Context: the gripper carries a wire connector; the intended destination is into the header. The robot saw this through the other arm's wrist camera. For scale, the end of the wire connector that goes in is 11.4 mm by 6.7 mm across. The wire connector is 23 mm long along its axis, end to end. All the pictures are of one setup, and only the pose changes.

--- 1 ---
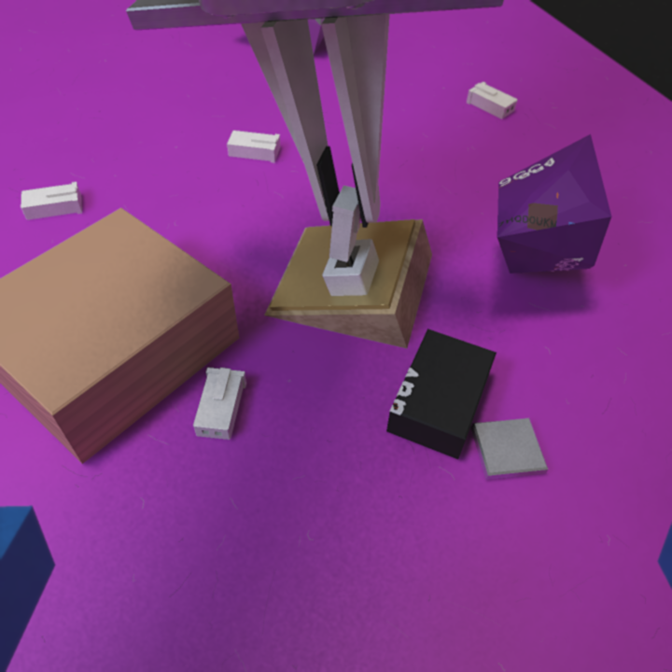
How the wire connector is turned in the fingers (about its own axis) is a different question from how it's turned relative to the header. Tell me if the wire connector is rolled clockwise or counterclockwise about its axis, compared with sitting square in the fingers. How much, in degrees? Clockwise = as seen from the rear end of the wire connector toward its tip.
0°

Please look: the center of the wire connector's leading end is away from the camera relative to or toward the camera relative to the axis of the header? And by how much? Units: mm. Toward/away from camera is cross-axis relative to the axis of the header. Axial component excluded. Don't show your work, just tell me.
Away, 1.2 mm

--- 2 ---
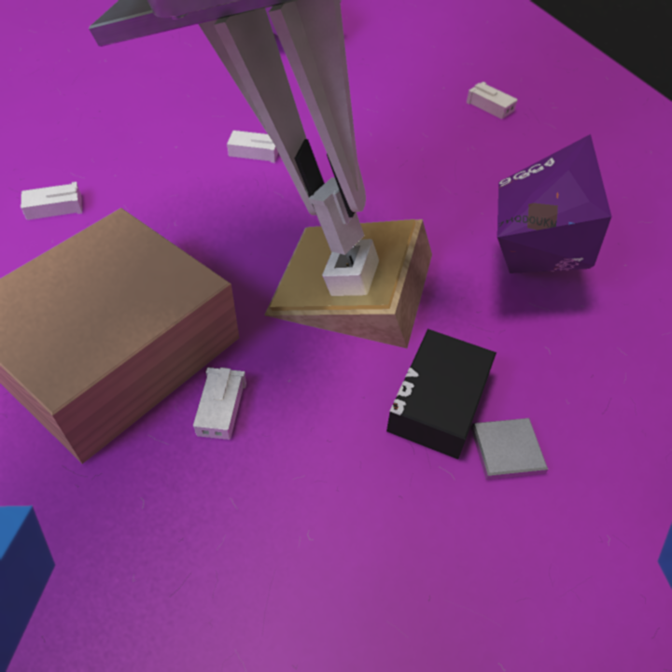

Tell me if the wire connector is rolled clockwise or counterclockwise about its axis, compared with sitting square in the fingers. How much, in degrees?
Clockwise, 23°

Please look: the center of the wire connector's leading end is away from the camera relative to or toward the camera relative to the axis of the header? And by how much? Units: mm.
Toward, 1.1 mm

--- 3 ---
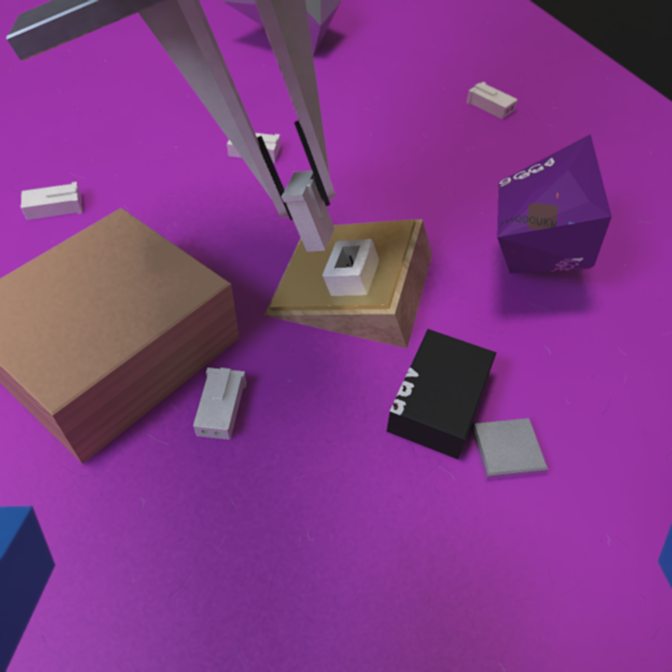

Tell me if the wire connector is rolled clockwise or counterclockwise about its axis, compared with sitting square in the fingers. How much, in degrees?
Clockwise, 29°

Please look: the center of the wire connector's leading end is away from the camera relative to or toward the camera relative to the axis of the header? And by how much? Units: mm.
Toward, 9.4 mm

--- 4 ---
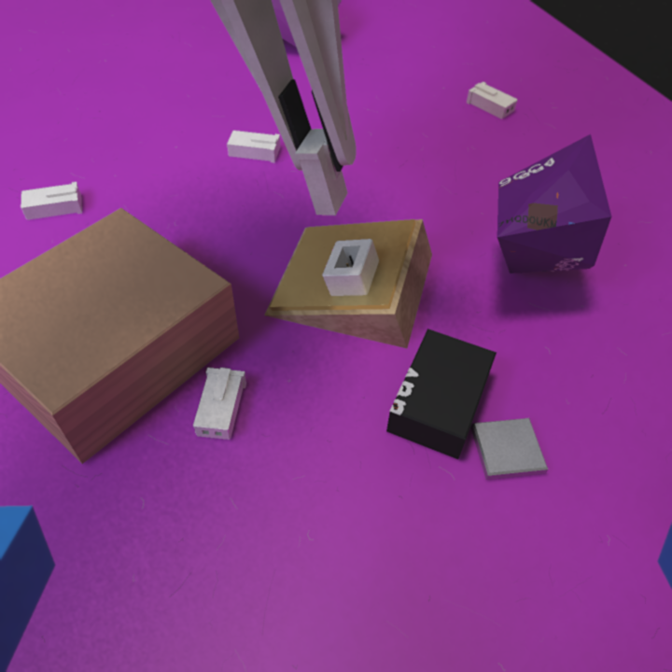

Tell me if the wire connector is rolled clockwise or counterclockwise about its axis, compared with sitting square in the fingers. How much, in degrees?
Clockwise, 5°

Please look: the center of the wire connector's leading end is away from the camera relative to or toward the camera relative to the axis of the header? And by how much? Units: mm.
Toward, 10.5 mm

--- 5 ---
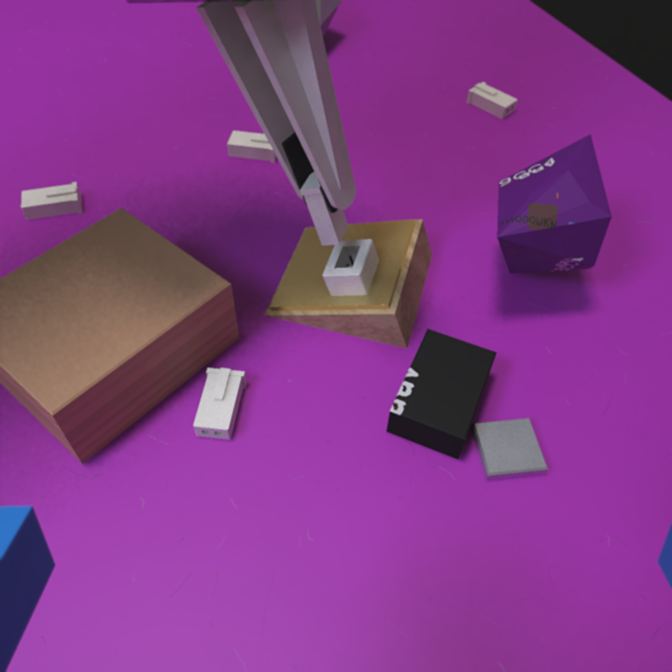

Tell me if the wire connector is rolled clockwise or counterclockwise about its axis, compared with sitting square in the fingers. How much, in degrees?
Counterclockwise, 25°

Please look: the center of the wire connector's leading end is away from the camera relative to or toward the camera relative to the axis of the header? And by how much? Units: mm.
Away, 2.5 mm

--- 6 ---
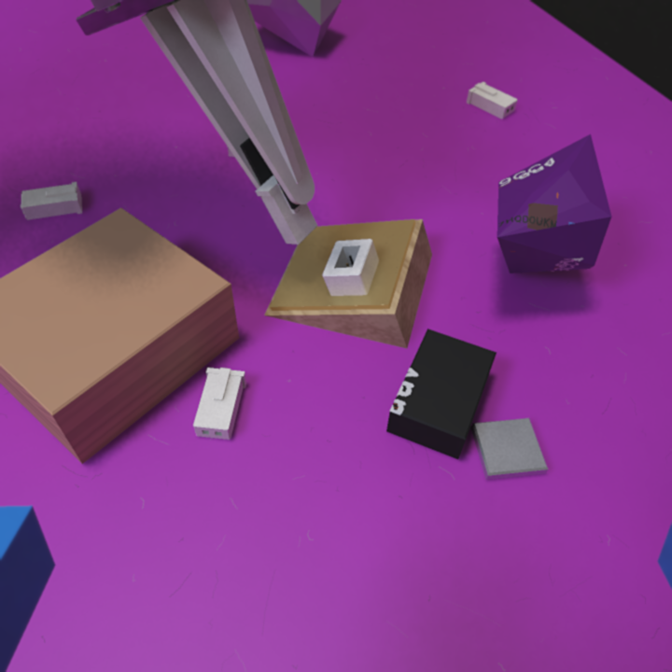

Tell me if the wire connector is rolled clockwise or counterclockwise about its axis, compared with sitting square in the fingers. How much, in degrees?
0°

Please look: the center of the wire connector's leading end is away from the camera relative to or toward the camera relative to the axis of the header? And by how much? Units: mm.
Away, 8.6 mm

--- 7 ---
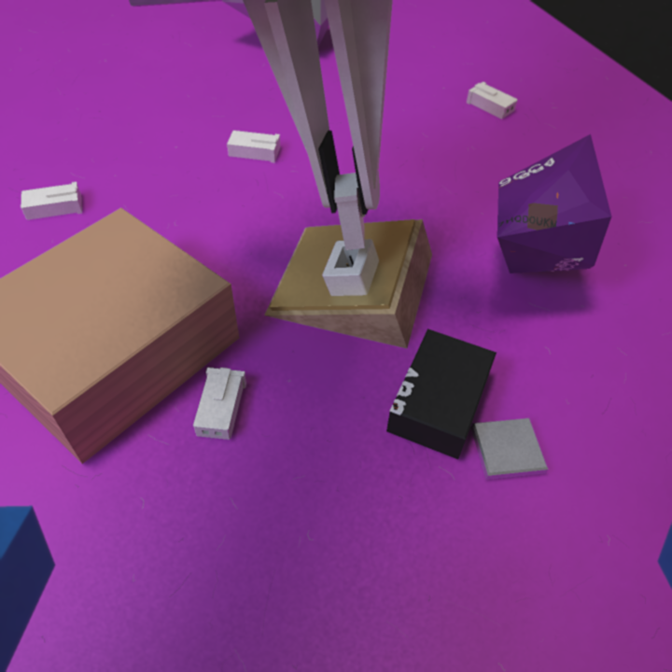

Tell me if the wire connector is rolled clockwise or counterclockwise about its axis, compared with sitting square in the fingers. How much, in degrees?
Counterclockwise, 14°

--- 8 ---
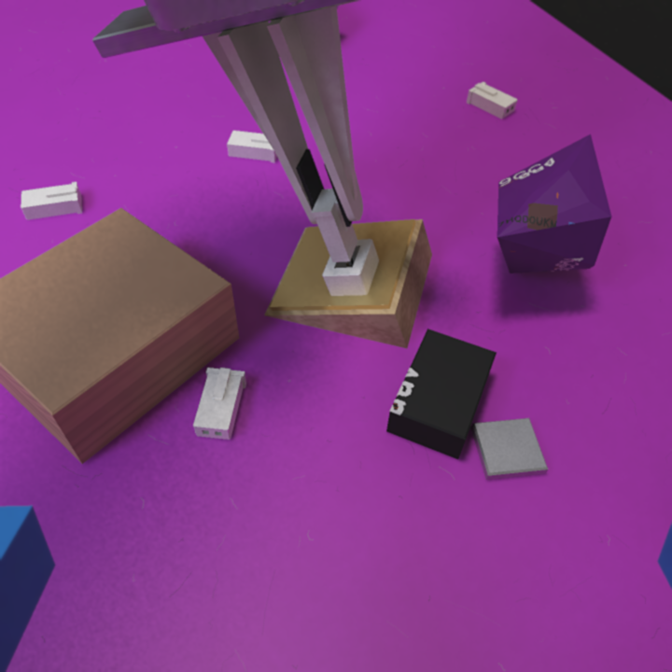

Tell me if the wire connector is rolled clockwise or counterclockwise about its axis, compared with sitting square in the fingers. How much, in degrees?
0°

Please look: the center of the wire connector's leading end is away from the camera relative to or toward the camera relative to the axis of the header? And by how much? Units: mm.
0.0 mm
